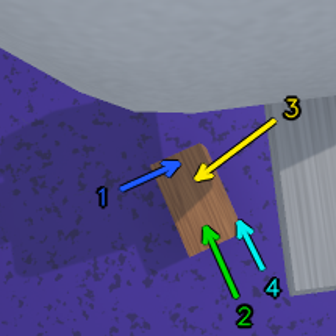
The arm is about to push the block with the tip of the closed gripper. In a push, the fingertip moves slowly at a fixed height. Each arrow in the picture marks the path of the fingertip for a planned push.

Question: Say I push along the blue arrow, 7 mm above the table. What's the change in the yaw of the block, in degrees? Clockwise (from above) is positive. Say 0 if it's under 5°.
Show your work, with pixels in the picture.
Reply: The push goes from [122, 188] to [177, 163].
In the picture, it goes mostly right.
The center of mass is at [198, 199].
The push's line passes above the center of mass.
Pushing right, above the center of mass, turns it clockwise.
Answer: 27
